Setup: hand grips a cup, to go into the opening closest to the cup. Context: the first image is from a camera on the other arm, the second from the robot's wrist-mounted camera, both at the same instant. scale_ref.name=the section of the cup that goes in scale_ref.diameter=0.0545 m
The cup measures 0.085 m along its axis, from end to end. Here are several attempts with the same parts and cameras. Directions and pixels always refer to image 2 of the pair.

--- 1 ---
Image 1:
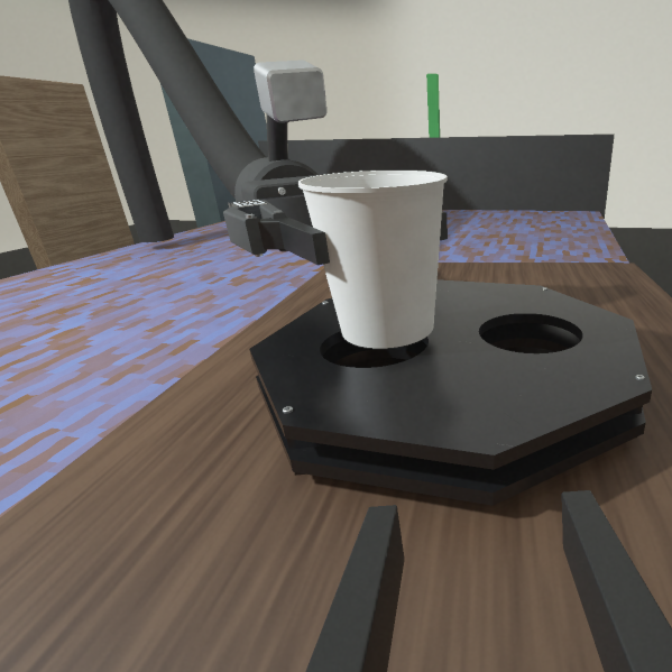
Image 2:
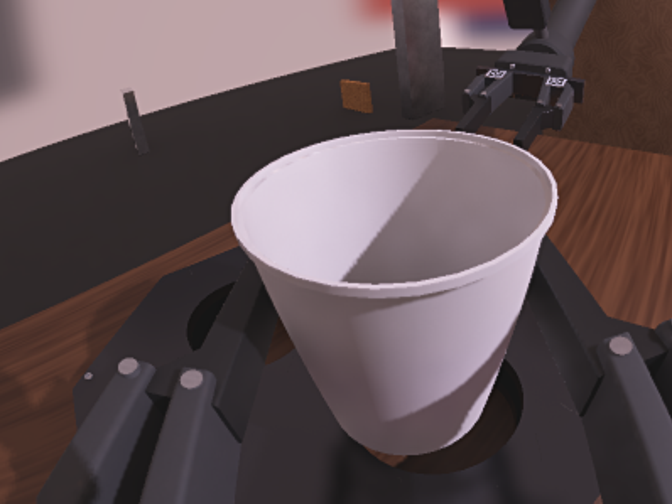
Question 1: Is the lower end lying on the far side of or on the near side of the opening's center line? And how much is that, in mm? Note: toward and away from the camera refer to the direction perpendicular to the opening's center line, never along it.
far side, 0.1 mm
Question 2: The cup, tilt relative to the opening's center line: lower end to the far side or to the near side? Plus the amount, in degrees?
near side, 2 degrees
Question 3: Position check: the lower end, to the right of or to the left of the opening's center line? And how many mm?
left, 9.7 mm
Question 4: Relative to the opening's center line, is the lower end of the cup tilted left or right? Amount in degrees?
left, 1 degree
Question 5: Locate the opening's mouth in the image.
(436, 397)
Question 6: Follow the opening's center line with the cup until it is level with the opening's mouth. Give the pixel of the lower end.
(409, 399)

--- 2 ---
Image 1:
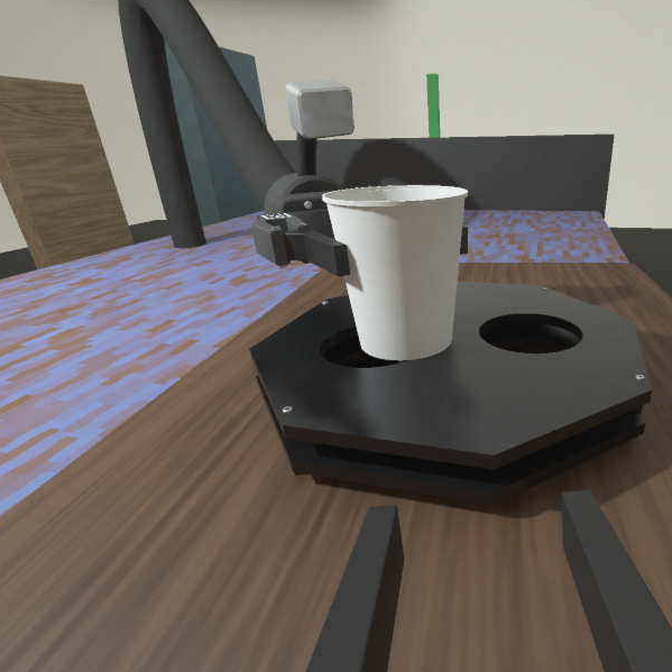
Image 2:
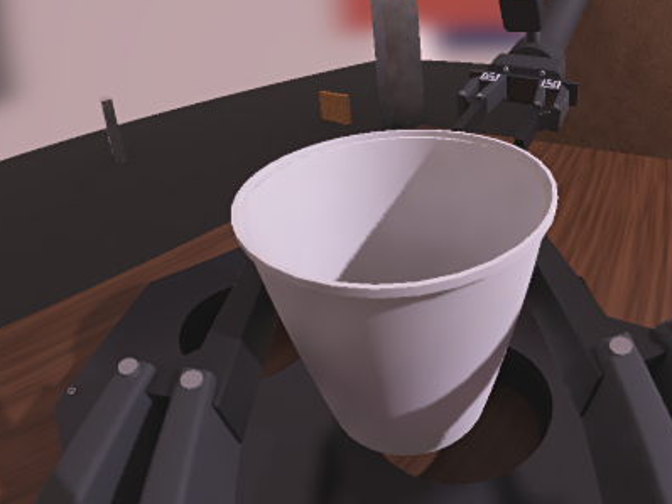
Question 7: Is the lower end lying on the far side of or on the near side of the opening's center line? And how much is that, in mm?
far side, 6.0 mm
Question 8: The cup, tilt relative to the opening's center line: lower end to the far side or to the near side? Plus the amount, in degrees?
0 degrees
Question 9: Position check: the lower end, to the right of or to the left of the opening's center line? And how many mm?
left, 18.0 mm
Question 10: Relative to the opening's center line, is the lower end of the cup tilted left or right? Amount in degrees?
0 degrees
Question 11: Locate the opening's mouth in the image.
(460, 402)
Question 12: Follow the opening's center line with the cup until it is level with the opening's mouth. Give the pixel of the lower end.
(408, 390)

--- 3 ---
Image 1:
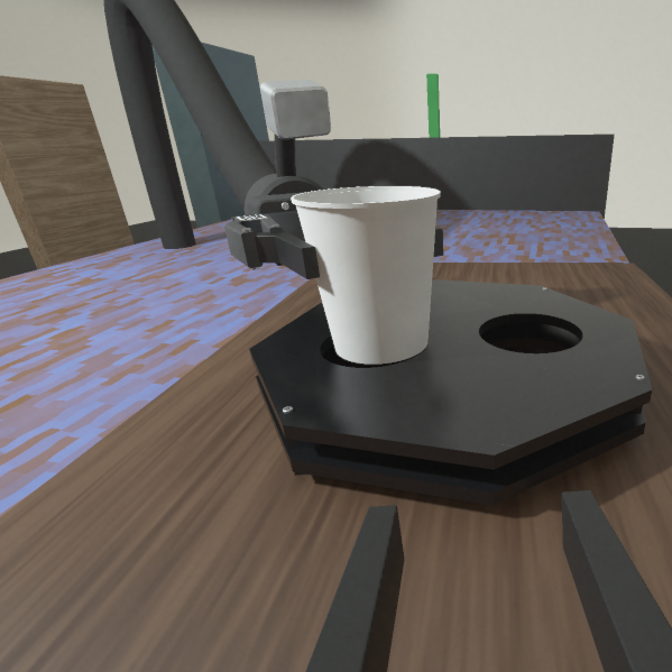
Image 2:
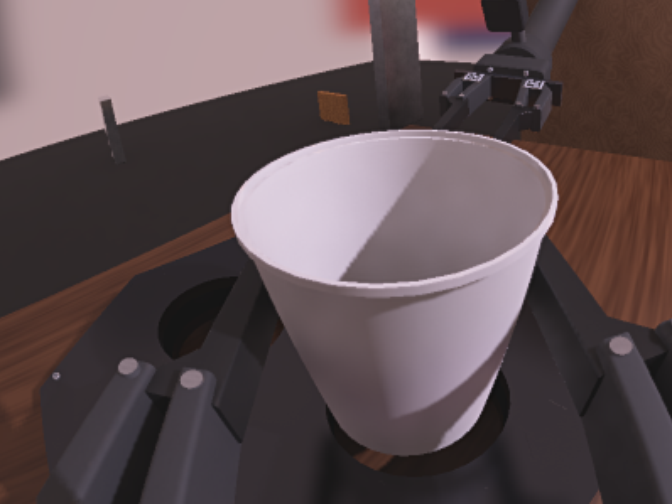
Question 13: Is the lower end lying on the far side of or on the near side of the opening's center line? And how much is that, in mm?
far side, 3.2 mm
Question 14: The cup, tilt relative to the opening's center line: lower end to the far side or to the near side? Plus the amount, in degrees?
0 degrees
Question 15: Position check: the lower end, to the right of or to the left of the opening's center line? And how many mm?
left, 3.3 mm
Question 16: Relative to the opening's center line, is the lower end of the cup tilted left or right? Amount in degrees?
0 degrees
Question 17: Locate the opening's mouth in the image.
(417, 397)
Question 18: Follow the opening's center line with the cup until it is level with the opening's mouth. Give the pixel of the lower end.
(407, 390)

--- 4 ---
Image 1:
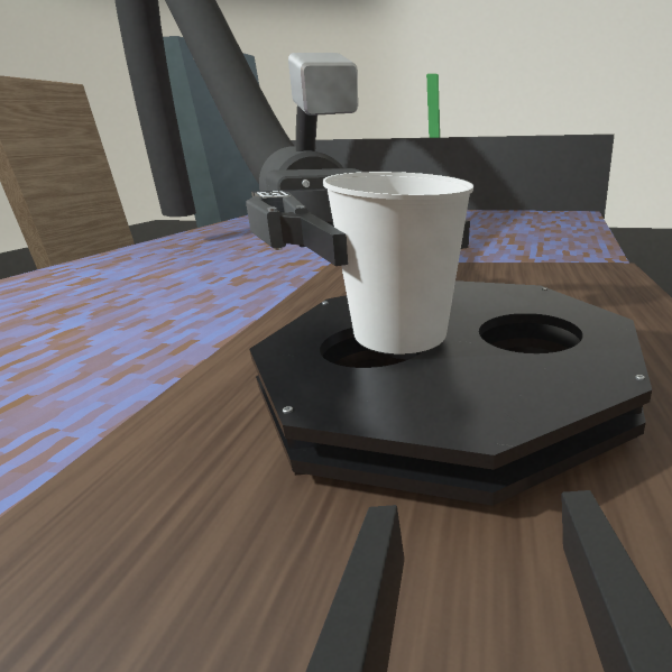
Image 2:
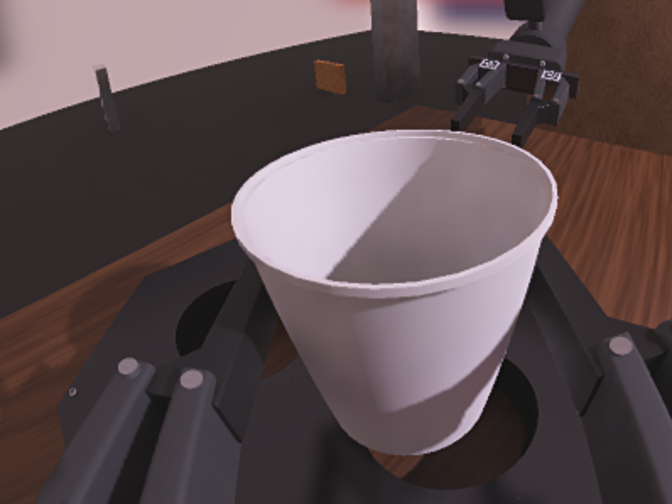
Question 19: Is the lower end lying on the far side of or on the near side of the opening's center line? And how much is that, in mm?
far side, 4.6 mm
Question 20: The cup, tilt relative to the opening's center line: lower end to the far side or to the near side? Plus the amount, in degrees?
near side, 4 degrees
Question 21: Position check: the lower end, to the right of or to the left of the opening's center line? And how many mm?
left, 15.2 mm
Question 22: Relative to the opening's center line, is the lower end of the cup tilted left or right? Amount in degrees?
right, 2 degrees
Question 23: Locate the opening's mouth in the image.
(449, 409)
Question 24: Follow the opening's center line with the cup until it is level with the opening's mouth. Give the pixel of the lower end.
(408, 397)

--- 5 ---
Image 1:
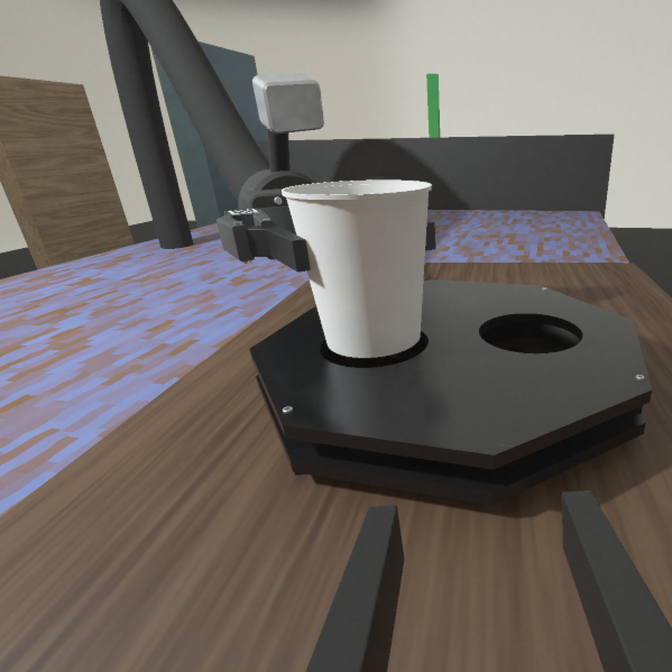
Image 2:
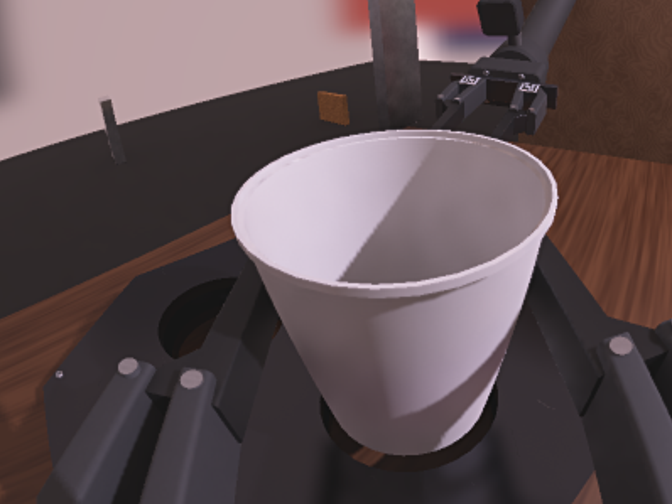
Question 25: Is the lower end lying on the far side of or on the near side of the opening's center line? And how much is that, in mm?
0.0 mm
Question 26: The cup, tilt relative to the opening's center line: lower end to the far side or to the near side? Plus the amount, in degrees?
0 degrees
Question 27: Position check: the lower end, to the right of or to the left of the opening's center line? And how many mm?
0.0 mm
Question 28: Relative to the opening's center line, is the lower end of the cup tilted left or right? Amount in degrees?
0 degrees
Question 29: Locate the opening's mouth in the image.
(408, 395)
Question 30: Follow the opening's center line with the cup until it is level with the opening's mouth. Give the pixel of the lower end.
(408, 395)
